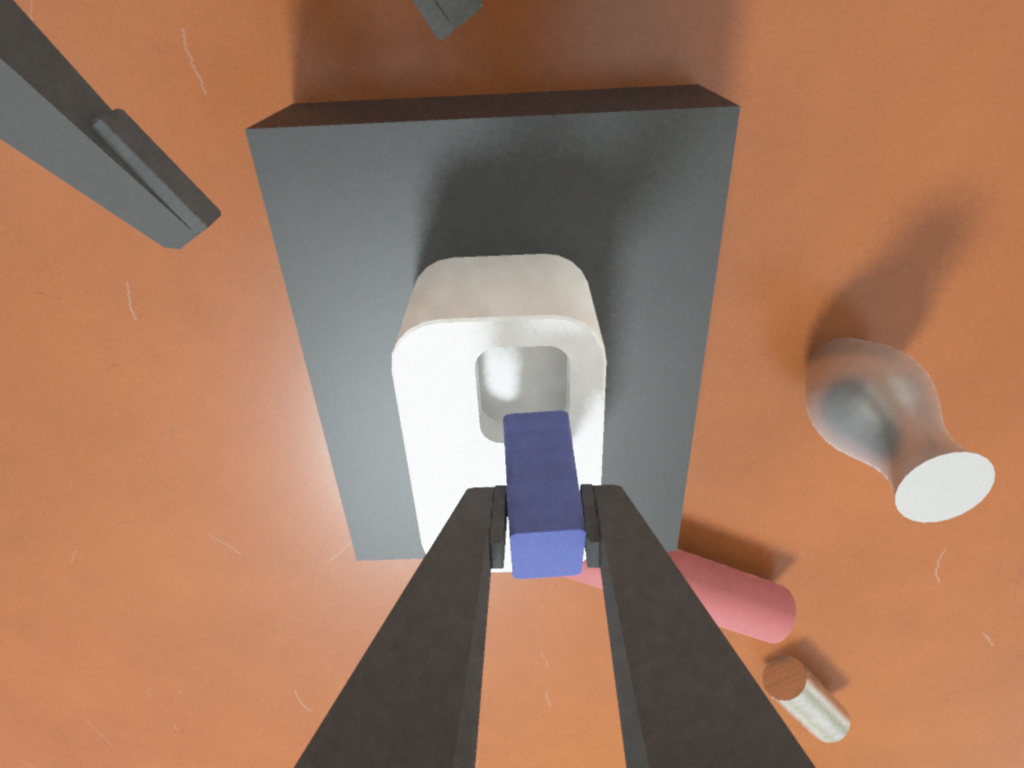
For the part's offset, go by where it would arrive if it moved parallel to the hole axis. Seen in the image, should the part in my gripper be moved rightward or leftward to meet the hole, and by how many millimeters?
Leftward, 2.2 mm

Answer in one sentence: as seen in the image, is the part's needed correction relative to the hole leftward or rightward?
Its needed correction is leftward.

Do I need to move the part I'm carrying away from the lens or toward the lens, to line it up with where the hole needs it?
I need to move it toward the lens.

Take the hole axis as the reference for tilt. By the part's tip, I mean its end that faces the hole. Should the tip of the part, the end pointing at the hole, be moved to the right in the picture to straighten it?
Yes

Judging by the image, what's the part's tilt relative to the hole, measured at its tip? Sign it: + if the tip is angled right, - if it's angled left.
-2°

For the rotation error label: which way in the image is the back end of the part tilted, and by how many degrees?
Right, 2°

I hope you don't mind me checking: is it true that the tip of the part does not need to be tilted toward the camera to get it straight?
Yes

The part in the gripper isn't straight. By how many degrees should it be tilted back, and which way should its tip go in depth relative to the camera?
15°, tip away from the camera

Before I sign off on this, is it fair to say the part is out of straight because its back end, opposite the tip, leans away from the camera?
Yes
